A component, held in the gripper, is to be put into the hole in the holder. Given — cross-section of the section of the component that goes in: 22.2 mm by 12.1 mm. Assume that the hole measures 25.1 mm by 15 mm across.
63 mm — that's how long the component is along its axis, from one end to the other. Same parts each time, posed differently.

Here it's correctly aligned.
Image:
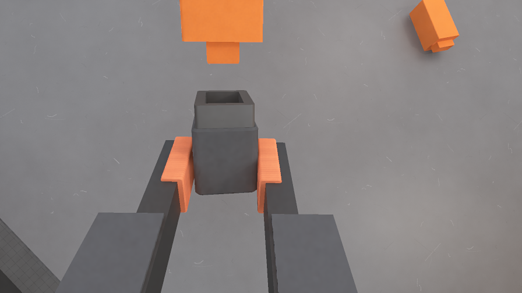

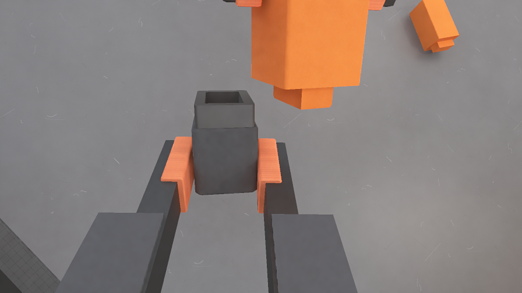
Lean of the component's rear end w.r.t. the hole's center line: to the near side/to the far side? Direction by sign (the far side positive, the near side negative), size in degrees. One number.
0
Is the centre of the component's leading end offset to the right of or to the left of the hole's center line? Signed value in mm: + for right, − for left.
30.4
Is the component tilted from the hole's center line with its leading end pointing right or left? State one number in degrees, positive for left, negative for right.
0
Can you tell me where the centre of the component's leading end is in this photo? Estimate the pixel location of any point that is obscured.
(300, 102)
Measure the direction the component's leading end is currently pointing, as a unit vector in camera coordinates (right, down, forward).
[-0.01, 0.94, 0.33]
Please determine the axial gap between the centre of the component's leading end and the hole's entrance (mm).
1.5 mm

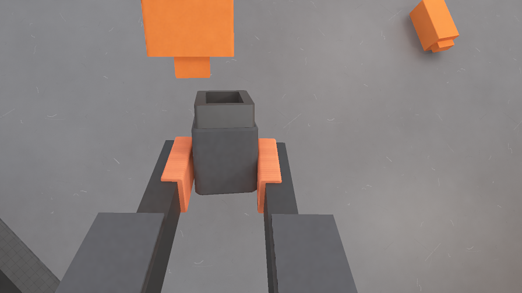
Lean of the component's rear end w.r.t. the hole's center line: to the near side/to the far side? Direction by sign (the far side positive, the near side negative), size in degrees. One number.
-3
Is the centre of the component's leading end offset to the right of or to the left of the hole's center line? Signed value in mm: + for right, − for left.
-11.3
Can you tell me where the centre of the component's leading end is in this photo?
(193, 72)
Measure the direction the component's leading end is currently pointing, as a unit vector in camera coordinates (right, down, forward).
[-0.02, 0.92, 0.38]
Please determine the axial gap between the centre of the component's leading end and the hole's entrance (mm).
10.7 mm

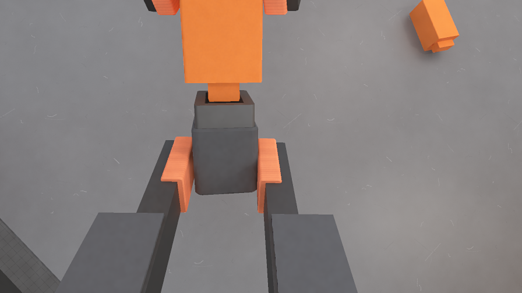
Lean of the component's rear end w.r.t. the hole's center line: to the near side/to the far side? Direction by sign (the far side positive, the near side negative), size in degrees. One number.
0
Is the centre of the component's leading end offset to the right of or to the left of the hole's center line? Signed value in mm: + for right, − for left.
0.0
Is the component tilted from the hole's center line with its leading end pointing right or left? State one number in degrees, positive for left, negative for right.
0
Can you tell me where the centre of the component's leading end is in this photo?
(223, 96)
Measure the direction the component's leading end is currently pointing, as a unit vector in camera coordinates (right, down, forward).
[-0.01, 0.94, 0.33]
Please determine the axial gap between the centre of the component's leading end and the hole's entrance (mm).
0.2 mm

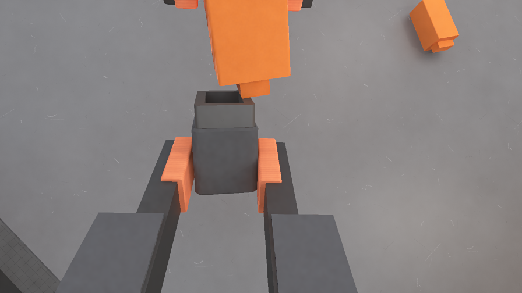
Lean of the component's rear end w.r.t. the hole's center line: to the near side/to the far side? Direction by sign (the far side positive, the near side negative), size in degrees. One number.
-9
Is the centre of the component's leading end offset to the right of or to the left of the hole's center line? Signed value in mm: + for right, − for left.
12.1
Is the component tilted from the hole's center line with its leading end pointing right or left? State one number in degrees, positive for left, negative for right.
-6
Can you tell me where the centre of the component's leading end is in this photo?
(251, 88)
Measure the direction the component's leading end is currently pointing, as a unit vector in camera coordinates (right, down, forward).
[0.09, 0.87, 0.48]
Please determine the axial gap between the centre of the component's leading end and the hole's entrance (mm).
2.4 mm

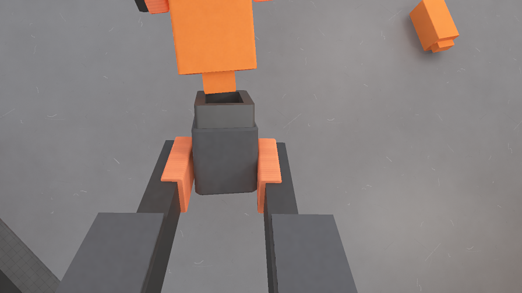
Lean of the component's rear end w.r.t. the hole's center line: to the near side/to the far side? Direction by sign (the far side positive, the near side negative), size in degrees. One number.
7
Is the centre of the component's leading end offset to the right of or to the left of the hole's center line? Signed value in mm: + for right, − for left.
-1.2
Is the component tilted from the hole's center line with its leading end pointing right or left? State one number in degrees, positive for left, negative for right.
-4
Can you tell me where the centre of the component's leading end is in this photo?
(220, 91)
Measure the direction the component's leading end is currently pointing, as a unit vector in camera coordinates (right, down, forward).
[0.08, 0.97, 0.22]
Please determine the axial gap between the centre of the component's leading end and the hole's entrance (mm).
2.7 mm

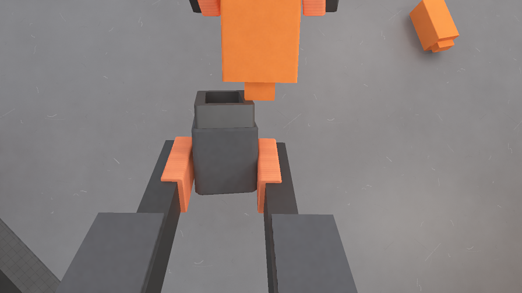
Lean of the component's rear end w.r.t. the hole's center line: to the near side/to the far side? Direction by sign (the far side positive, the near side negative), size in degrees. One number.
0
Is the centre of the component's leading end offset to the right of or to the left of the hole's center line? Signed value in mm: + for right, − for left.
15.7
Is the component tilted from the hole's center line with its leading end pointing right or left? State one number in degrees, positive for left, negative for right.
0
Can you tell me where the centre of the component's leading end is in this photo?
(260, 95)
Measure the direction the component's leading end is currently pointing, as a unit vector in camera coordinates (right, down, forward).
[-0.01, 0.94, 0.33]
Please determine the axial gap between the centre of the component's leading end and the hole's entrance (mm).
0.1 mm

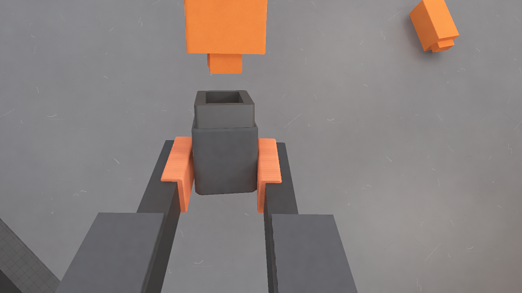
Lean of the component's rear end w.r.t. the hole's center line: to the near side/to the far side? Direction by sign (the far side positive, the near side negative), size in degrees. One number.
-2
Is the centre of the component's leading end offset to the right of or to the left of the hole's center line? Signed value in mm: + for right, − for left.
0.3
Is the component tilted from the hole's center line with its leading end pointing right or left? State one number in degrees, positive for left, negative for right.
1
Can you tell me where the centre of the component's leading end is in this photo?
(223, 70)
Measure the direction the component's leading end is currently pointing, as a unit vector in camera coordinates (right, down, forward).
[-0.03, 0.93, 0.36]
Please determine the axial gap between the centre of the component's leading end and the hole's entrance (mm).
11.0 mm
